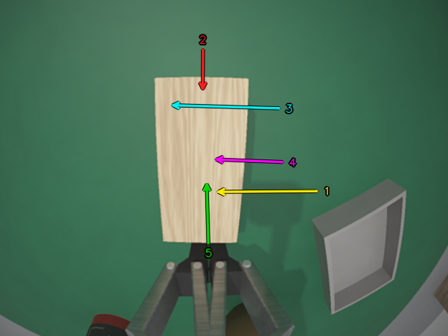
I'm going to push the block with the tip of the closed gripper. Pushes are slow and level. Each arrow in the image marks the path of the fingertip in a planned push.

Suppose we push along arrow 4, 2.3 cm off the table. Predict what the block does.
It slides along with almost no turn.
